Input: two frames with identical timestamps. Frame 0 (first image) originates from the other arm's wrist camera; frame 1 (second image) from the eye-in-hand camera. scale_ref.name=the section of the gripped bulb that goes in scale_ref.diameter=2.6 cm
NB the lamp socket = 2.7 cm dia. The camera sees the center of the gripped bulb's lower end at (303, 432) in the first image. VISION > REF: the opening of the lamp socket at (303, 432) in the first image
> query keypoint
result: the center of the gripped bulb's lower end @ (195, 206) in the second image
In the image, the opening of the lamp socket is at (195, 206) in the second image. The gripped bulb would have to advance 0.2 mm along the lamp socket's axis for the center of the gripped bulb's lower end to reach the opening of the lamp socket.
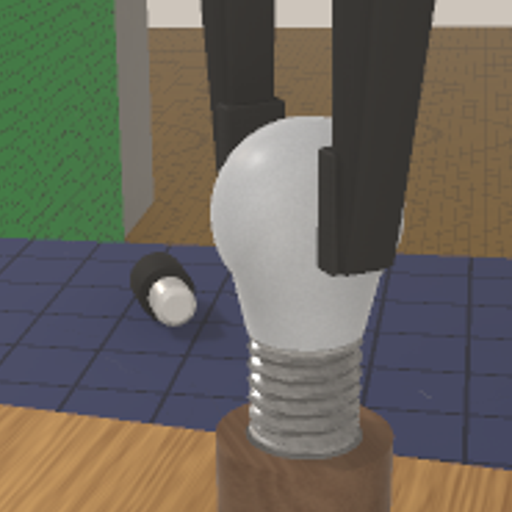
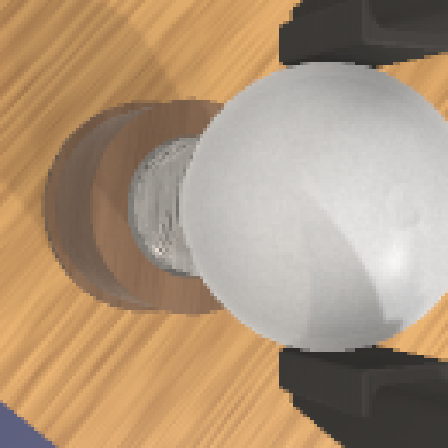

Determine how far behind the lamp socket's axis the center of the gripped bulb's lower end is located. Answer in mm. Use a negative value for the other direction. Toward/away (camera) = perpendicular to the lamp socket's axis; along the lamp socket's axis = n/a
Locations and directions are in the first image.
0
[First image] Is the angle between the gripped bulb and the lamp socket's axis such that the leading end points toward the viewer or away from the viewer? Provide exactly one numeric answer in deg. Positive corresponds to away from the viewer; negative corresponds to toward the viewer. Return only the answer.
0.0
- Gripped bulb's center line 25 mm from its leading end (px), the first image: (305, 332)
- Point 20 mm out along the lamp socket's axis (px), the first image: (304, 353)
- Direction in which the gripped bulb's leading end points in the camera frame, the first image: [0.05, 0.93, 0.37]
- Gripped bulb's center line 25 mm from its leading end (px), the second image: (249, 206)
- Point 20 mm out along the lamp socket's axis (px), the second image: (237, 206)
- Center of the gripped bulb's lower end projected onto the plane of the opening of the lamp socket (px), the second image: (195, 206)
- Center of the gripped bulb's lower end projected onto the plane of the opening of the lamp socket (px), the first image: (303, 432)
